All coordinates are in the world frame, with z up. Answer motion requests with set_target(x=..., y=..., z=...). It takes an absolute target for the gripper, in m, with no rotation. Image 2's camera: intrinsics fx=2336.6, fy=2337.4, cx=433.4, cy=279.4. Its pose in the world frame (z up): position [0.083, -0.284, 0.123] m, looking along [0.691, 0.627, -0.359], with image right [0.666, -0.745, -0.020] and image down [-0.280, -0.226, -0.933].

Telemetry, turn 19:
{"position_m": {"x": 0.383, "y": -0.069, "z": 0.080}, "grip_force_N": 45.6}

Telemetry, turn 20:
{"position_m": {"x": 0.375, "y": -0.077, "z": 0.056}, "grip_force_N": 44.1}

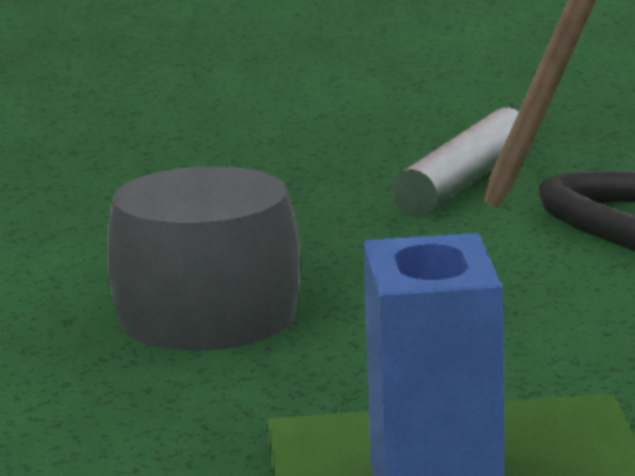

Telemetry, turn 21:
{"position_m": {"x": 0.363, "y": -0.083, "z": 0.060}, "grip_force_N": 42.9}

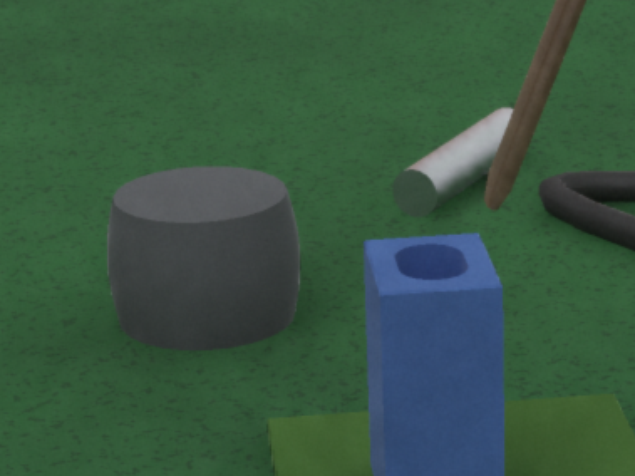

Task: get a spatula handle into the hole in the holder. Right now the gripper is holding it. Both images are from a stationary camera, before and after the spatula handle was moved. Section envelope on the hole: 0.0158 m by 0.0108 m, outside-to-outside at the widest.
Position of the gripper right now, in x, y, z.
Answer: {"x": 0.363, "y": -0.083, "z": 0.060}
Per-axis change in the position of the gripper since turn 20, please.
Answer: {"x": -0.012, "y": -0.006, "z": 0.004}
